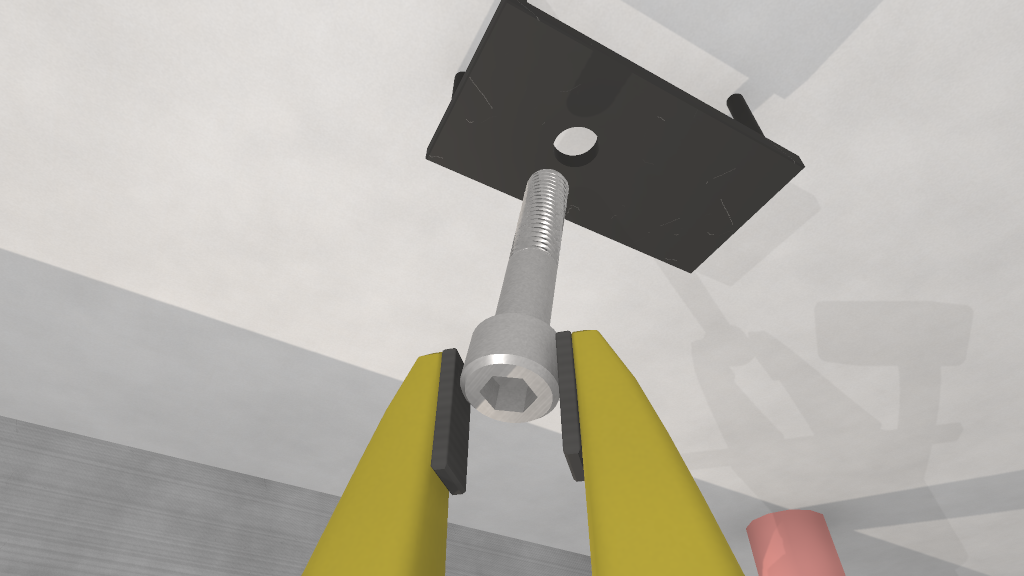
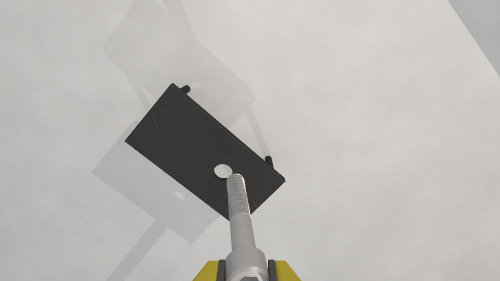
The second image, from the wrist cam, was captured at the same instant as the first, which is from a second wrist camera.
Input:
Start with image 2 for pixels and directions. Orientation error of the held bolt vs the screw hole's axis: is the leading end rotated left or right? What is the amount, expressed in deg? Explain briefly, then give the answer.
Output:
Leading end at (235, 180)
50 mm back along its center line: (244, 252)
If it were straight, that would be at (230, 238)
The difference has a component of 16.5 px right
At about 2.57 px/mm, that's 16.5 / 2.57 = 6.4 mm
Its tail end leans asin(6.4 / 50) = 7° that way, so its leading end points left
Answer: 7° left

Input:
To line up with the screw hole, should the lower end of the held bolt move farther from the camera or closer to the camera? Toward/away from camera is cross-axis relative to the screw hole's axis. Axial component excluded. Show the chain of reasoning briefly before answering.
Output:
Image 2: leading end at (235, 180), screw hole at (222, 173)
Image 1: leading end at (547, 186), screw hole at (576, 147)
Let g be the gap along the axis, d the offset away from image 2's camera, and s the offset to the right in image 2
s ≈ 7.6 mm
In image 2 it looks 2.7 mm out along the axis: 0.42 g + 0.91 d - 0.05 s = 2.7
In image 1 it looks 7.8 mm out along the axis: 0.55 g - 0.83 d - 0.08 s = 7.8
Solving: g = 12.0 mm, d = -2.2 mm
Answer: farther

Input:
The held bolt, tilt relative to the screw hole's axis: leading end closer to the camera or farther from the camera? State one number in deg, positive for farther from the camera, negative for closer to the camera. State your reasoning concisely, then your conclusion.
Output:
Leading end at (235, 180)
50 mm back along its center line: (244, 252)
If it were straight, that would be at (230, 238)
The difference has a component of 14.4 px farther from the camera
At about 2.16 px/mm, that's 14.4 / 2.16 = 6.7 mm
Its tail end leans asin(6.7 / 50) = 8° that way, so its leading end points closer to the camera
Answer: -8

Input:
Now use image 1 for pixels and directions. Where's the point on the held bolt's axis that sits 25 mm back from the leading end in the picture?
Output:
(536, 247)

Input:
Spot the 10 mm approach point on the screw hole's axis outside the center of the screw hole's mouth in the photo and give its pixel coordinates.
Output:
(579, 171)

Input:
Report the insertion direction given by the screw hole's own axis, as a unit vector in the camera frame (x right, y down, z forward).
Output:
[0.00, -0.72, 0.69]

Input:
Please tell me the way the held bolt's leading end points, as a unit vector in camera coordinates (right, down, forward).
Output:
[0.14, -0.63, 0.77]

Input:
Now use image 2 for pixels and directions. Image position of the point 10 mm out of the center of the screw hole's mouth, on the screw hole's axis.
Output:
(221, 180)

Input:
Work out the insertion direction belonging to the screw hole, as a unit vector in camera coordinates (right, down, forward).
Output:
[-0.01, -0.31, 0.95]

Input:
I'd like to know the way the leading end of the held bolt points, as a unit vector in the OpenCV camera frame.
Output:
[-0.12, -0.45, 0.89]

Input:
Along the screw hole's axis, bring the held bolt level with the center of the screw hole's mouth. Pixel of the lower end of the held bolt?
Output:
(236, 171)

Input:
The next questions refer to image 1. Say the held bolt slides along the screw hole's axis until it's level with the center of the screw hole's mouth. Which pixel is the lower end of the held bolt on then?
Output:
(545, 157)

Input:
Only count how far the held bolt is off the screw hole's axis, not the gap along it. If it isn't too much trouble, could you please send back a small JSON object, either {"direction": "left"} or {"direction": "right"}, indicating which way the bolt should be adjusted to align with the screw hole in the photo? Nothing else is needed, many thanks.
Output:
{"direction": "right"}

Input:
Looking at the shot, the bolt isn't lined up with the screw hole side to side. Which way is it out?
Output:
Left

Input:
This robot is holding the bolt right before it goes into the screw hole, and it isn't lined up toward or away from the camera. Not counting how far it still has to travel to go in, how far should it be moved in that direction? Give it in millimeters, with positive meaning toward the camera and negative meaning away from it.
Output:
+1.8 mm

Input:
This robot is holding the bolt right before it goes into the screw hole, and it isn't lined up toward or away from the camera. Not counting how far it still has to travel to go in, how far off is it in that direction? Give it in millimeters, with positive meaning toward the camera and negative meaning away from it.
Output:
-1.8 mm

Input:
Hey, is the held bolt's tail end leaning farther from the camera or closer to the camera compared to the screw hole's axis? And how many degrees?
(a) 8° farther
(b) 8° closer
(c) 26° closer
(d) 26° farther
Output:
b

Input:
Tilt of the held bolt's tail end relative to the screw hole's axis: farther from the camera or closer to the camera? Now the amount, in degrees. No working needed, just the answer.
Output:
8° closer
